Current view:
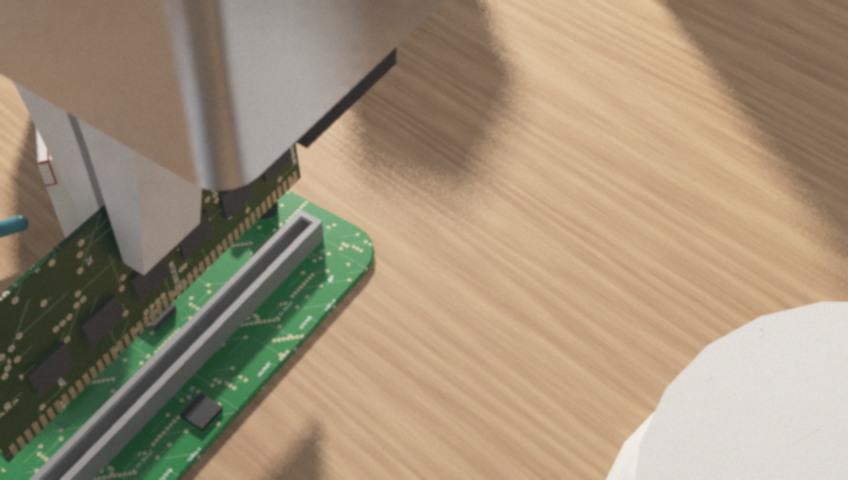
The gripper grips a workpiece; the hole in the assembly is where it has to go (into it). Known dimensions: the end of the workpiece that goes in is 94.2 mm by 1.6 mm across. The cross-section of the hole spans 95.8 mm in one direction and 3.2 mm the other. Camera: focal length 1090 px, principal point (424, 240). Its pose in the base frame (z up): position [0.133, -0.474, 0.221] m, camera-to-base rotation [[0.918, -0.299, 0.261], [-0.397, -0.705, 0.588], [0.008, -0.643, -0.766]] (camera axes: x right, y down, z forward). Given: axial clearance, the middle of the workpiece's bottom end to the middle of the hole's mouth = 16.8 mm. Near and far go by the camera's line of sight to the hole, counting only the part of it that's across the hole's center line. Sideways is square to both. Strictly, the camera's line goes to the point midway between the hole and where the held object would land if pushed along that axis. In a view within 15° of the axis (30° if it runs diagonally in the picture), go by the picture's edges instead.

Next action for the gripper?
It's lined up and straight, so push it straight in.
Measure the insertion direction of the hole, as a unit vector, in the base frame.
[0.00, 0.00, -1.00]
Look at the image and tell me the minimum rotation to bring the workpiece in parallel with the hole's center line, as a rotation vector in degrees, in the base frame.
[2, 1, 0]
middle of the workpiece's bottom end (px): (167, 304)
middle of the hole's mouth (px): (180, 347)
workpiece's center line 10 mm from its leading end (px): (158, 275)
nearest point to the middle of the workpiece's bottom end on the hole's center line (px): (167, 304)
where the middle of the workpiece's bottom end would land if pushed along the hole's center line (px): (180, 347)
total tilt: 2°
